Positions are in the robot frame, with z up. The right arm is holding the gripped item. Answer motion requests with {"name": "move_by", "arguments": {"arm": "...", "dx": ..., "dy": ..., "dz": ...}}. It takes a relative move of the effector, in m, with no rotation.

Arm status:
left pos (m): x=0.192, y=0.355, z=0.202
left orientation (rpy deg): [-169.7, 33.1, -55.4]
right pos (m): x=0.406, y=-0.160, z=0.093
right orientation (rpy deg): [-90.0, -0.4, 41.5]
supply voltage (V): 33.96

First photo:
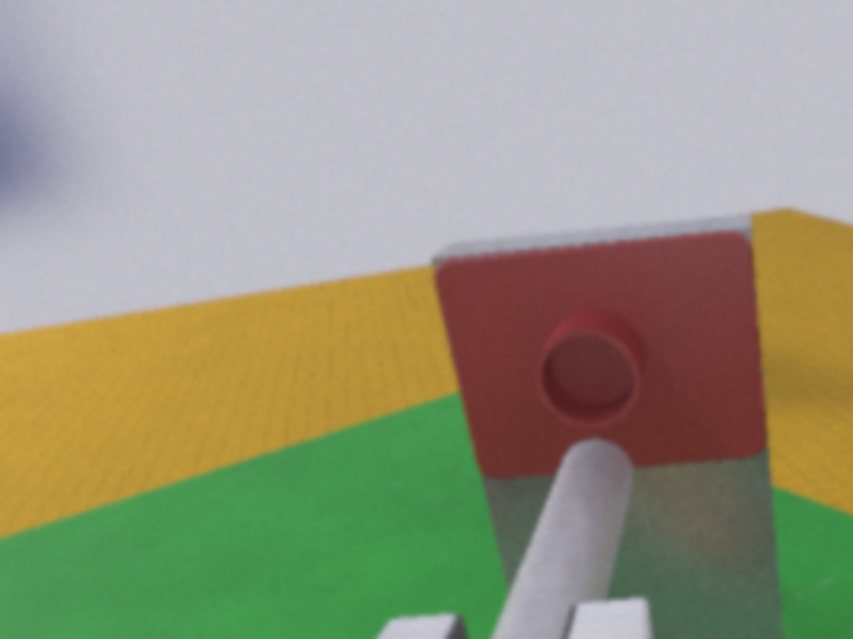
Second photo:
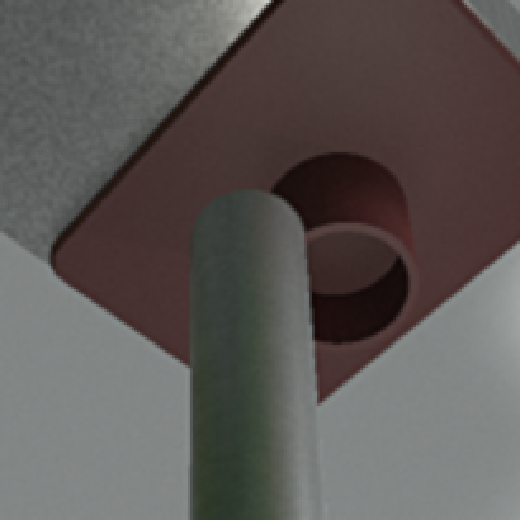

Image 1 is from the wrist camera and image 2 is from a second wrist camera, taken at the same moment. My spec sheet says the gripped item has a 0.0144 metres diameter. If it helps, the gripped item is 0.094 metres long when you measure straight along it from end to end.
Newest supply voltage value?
33.96 V
